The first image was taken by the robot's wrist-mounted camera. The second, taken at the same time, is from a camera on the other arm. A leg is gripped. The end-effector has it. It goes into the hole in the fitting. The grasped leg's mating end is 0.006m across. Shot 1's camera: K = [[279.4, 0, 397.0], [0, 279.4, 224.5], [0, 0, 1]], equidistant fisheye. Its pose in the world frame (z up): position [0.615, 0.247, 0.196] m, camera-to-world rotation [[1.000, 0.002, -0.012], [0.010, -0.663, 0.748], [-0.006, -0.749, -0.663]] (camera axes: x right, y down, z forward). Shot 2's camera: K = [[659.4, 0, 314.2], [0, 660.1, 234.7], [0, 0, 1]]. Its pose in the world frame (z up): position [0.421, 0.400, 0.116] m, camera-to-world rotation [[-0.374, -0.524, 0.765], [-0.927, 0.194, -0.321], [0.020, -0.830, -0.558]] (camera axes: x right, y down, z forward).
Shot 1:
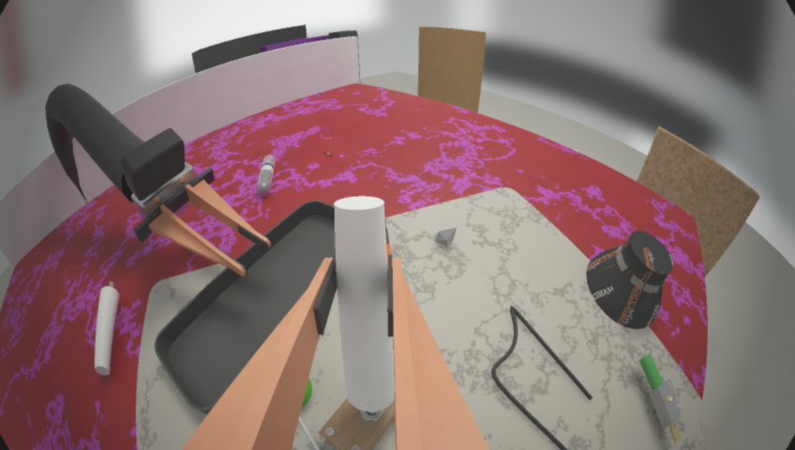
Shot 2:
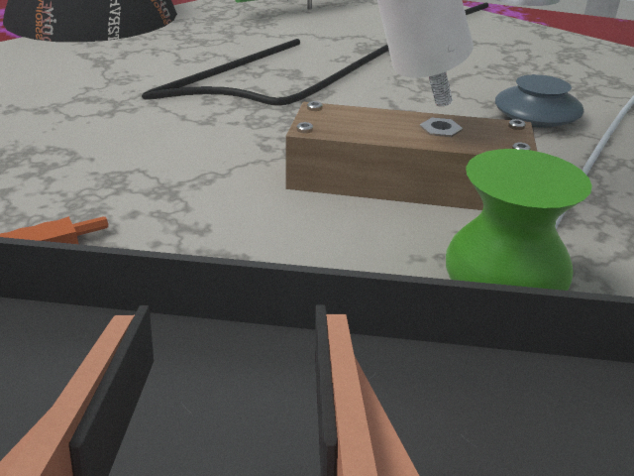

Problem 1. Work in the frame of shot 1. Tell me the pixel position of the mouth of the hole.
(371, 410)

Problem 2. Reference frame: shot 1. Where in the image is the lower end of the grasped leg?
(372, 409)

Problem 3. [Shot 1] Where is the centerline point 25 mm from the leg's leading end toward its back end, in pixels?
(370, 384)

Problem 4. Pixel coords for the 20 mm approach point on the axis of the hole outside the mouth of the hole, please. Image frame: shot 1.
(367, 403)

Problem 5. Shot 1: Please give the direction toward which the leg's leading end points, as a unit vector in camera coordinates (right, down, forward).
[-0.01, 0.94, 0.34]

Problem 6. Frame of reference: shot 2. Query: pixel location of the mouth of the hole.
(441, 125)

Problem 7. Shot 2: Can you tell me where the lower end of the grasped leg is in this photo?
(444, 102)

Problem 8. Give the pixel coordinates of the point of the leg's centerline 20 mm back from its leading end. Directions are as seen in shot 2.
(431, 50)

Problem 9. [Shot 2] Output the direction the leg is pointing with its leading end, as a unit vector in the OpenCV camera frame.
[0.33, 0.70, 0.63]

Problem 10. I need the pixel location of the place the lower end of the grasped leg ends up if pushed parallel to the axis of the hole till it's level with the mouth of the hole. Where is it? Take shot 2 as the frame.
(441, 123)

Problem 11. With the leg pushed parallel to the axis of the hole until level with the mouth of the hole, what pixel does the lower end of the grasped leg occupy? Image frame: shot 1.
(373, 411)

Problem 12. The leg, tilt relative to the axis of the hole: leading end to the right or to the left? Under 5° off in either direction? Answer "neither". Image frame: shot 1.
neither

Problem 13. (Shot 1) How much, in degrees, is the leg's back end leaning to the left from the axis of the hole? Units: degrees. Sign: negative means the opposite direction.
-1

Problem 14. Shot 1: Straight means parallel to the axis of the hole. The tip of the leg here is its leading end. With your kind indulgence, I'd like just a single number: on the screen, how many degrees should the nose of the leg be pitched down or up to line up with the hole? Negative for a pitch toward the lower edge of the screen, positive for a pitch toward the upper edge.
+22°

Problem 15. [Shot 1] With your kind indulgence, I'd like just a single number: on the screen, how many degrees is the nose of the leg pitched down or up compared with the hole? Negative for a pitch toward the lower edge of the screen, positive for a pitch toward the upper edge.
-22°

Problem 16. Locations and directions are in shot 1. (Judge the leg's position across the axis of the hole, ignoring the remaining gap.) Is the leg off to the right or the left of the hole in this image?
The right

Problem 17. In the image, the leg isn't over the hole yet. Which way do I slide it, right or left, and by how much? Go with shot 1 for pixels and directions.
Left, 2 mm
